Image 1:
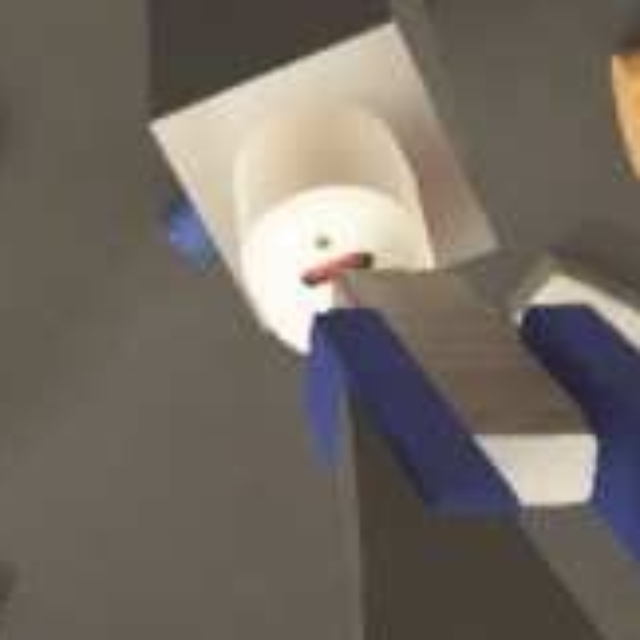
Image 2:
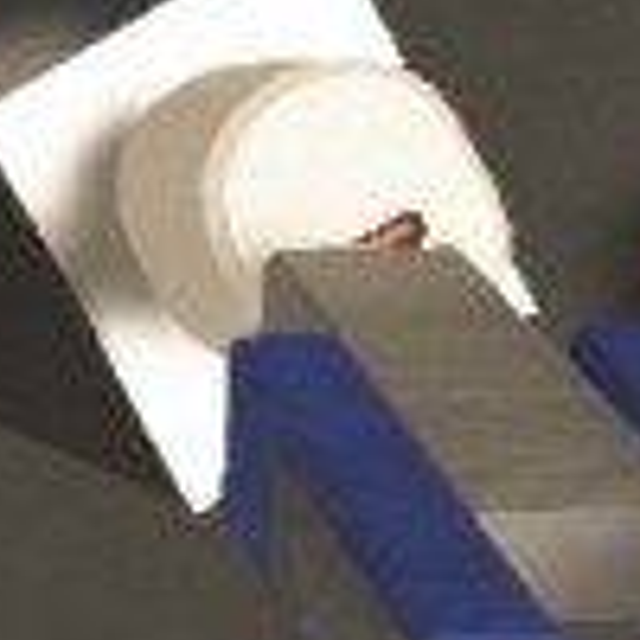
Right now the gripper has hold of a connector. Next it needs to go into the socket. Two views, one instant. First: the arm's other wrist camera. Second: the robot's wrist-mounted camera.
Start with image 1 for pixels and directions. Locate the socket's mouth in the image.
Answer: (337, 269)

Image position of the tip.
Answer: (374, 278)

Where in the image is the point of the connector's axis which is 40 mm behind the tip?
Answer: (491, 427)

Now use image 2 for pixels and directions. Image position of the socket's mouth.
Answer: (373, 250)

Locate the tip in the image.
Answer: (332, 260)

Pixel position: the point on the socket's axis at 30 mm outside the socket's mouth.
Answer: (580, 278)

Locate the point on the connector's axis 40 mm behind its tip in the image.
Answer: (523, 498)

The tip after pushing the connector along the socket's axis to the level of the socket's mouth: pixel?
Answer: (321, 258)

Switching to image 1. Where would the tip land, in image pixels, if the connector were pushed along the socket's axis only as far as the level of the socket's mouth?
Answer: (372, 267)

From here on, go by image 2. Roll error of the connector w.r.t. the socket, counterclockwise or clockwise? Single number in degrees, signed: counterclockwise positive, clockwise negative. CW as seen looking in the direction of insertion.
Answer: -28

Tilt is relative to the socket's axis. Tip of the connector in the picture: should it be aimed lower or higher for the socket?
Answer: lower

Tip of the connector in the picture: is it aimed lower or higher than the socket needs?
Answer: higher

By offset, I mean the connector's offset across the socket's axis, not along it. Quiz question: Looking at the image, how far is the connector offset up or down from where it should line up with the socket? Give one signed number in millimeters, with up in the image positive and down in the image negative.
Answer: -1.1 mm

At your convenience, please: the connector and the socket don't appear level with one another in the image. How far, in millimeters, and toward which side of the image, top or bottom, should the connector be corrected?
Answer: Toward the top, 1.1 mm

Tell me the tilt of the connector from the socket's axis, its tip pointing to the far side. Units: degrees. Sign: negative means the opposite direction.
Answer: 4

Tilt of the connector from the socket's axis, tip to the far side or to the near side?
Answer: Far side

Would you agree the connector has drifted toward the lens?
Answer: Yes

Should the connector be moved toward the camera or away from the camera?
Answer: away from the camera
